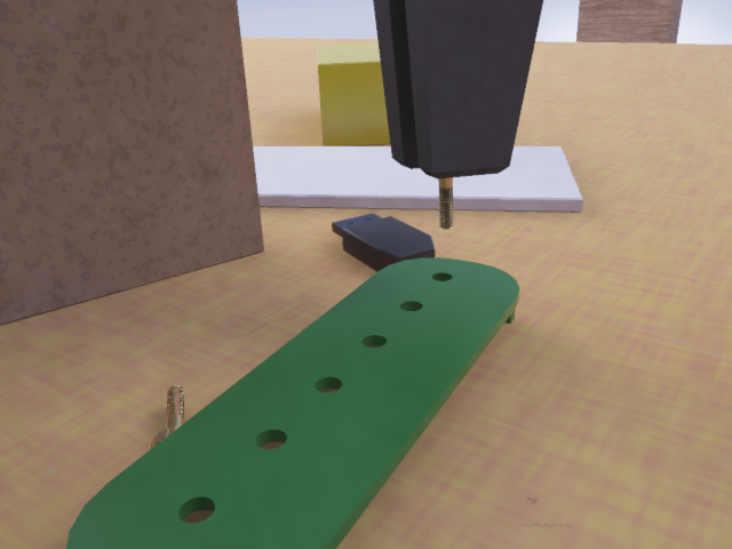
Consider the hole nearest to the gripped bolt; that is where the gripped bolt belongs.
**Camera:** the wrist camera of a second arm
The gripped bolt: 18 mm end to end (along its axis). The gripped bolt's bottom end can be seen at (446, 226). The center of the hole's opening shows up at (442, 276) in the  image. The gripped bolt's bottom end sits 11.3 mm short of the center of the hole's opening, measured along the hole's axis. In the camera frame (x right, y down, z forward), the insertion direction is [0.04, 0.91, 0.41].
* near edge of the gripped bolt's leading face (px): (446, 229)
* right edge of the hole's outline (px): (452, 276)
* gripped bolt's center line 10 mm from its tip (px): (445, 181)
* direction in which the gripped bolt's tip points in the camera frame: [0.08, 0.87, 0.48]
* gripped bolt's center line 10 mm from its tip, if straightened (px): (447, 180)
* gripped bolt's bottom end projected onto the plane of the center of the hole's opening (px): (446, 276)

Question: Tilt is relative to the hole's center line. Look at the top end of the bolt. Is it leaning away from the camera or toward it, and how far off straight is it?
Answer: Toward the camera, 5 degrees

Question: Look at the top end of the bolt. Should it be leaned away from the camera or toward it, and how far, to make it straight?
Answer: Away from the camera, 5 degrees

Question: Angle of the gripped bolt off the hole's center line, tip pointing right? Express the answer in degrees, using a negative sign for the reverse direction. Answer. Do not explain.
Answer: +2
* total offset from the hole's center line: 1 mm
